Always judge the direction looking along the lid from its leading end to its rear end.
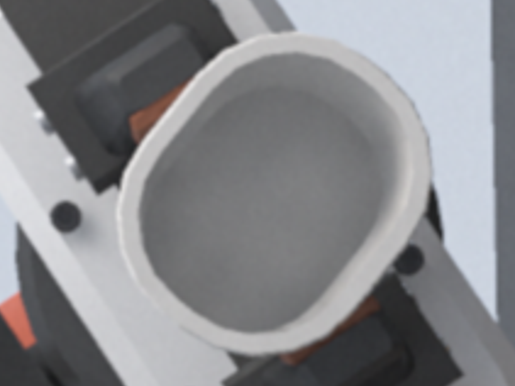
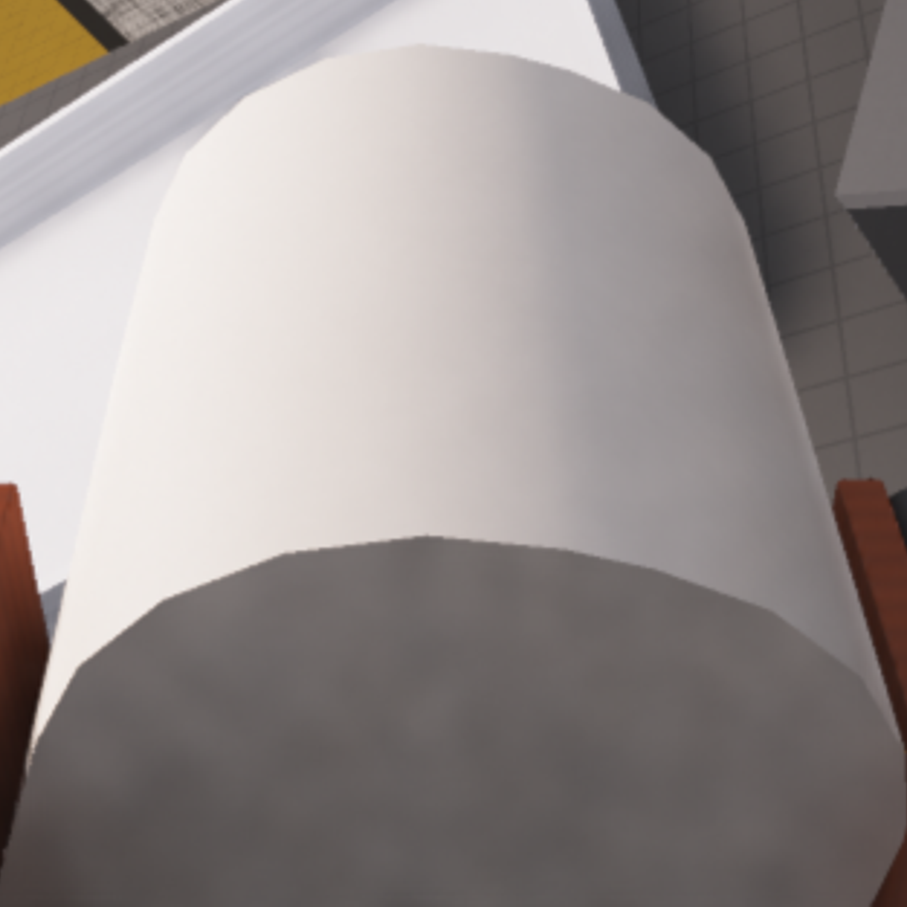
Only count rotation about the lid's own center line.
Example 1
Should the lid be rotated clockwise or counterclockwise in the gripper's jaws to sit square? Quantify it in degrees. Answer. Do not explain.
17° clockwise

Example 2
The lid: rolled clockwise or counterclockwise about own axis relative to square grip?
Counterclockwise
